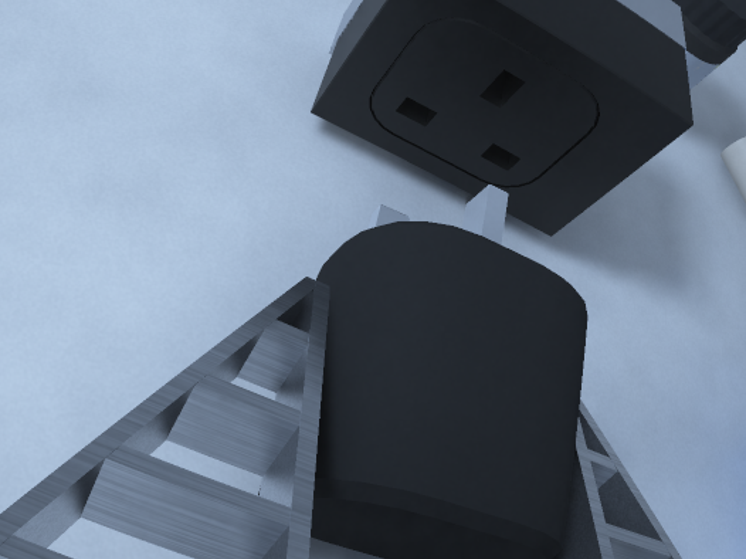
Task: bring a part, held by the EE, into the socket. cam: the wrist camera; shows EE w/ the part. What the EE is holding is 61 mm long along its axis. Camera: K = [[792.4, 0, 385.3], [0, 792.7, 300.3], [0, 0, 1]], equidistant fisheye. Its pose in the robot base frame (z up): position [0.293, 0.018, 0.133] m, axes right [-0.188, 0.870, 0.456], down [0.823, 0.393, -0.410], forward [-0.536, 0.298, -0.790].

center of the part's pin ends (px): (465, 215)
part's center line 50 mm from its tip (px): (418, 472)
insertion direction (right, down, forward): [0.19, -0.82, 0.54]
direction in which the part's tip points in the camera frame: [0.20, -0.86, 0.47]
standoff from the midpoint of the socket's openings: 30 mm
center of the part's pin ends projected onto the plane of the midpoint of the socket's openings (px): (483, 106)
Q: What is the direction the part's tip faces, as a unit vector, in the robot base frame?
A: [-1.00, -0.03, 0.07]
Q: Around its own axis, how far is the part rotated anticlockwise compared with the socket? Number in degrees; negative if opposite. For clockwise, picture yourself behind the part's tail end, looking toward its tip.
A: 0
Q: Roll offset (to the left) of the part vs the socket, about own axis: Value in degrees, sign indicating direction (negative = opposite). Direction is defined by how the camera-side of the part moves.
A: 0
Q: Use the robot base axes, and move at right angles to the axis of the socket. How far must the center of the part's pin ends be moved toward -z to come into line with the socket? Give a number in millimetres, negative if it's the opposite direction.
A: 1
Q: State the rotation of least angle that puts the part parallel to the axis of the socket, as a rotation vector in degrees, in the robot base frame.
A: [0, -4, -2]
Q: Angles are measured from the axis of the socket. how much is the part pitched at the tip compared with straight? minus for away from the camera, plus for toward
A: +5°
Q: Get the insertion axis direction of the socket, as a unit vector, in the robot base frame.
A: [-1.00, 0.00, 0.00]
